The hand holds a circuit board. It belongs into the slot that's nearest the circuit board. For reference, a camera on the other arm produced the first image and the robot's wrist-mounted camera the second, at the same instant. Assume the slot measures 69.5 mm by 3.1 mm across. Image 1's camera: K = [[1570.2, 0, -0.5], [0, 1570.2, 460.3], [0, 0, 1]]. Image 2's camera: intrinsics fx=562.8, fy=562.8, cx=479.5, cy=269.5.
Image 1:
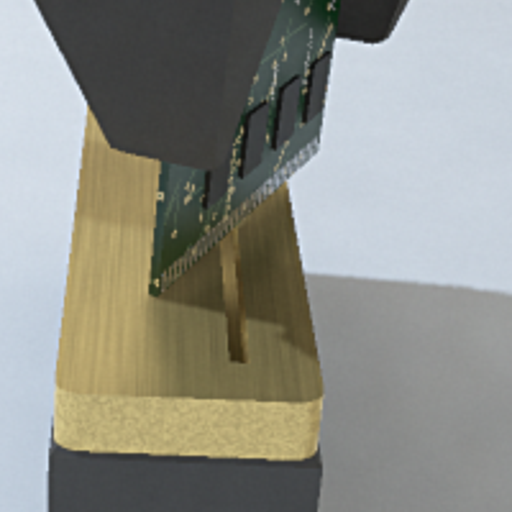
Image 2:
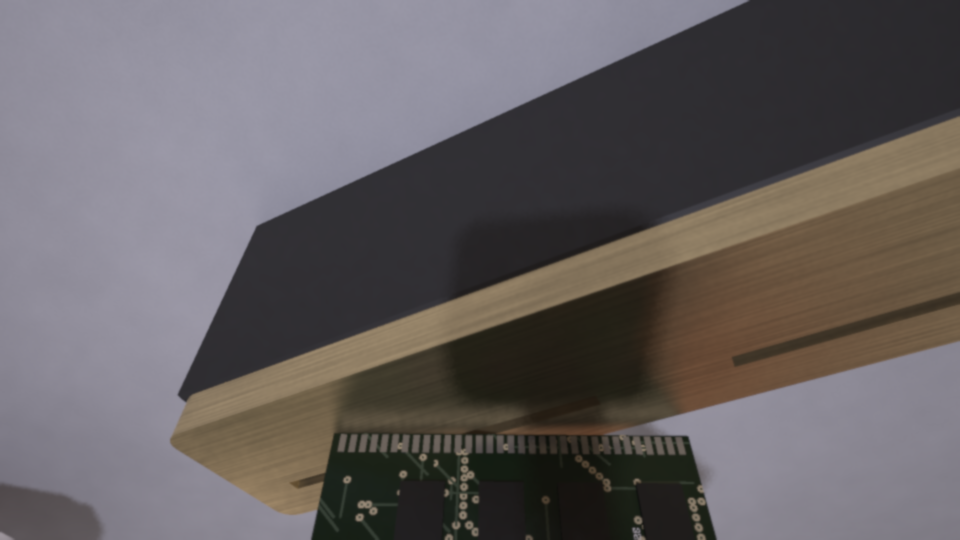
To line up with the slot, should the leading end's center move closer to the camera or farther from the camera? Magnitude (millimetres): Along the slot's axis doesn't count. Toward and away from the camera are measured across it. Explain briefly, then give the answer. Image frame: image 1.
Image 1: leading end at [240, 218], slot at [231, 262]
Image 2: leading end at [510, 435], slot at [432, 446]
Let g be the gap along the axis, d the offset away from image 1's camera, and s the offset to the right in image 1
s ≈ 0.9 mm
In image 1 it looks 7.6 mm out along the axis: 0.91 g + 0.42 d = 7.6
In image 2 it looks 14.9 mm across the axis (right is positive): 0.89 d + 0.45 s = 14.9
Solving: g = 0.8 mm, d = 16.3 mm
Final answer: 16.3 mm closer

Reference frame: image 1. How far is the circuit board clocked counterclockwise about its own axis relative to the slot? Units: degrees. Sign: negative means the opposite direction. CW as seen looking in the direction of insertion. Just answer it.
-26

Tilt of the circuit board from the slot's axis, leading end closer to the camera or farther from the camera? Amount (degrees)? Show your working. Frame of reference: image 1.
Leading end at [240, 218]
20 mm back along its center line: [254, 107]
If it were straight, that would be at [249, 105]
The difference has a component of 1.6 px closer to the camera
At about 2.03 px/mm, that's 1.6 / 2.03 = 0.8 mm
Its rear end leans asin(0.8 / 20) = 2° that way, so its leading end points farther from the camera
Final answer: 2° farther

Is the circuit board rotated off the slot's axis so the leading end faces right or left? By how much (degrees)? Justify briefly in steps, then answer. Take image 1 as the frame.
Leading end at [240, 218]
20 mm back along its center line: [254, 107]
If it were straight, that would be at [249, 105]
The difference has a component of 4.6 px right
At about 6.11 px/mm, that's 4.6 / 6.11 = 0.8 mm
Its rear end leans asin(0.8 / 20) = 2° that way, so its leading end points left
Final answer: 2° left
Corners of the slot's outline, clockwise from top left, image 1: [215, 181], [232, 182], [250, 363], [229, 362]
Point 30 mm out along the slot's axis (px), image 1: [245, 84]
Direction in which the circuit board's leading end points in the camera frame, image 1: [-0.03, 0.82, 0.57]
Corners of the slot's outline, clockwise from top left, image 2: [288, 482], [595, 395], [601, 404], [297, 488]
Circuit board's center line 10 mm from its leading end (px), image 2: [511, 486]
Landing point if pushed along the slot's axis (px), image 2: [510, 431]
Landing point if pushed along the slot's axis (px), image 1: [240, 223]

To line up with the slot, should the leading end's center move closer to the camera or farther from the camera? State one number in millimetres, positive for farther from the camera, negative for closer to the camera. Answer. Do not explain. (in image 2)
5.4

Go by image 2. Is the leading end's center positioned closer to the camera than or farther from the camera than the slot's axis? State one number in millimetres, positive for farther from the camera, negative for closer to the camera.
-5.4

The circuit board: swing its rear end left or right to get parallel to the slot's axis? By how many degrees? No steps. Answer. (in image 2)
1° right

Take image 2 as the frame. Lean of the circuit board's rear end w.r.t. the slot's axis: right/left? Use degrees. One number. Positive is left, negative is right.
1
